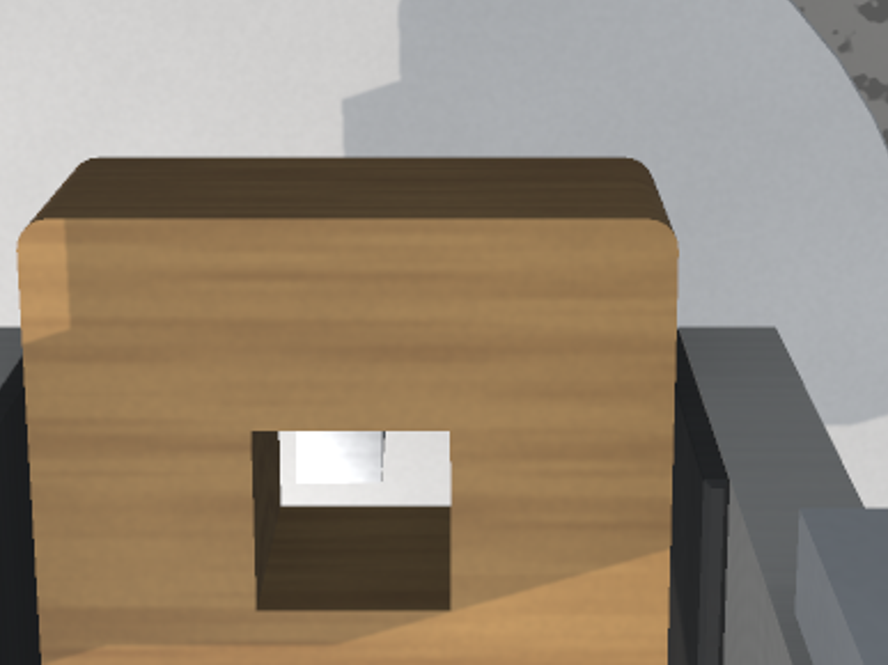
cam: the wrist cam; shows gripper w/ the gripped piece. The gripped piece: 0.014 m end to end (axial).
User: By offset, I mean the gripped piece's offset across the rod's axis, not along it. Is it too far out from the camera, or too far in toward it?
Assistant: Too far in toward the camera, 3 mm.
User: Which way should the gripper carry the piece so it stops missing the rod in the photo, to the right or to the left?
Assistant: It should carry it to the left.
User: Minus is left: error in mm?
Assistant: 2 mm
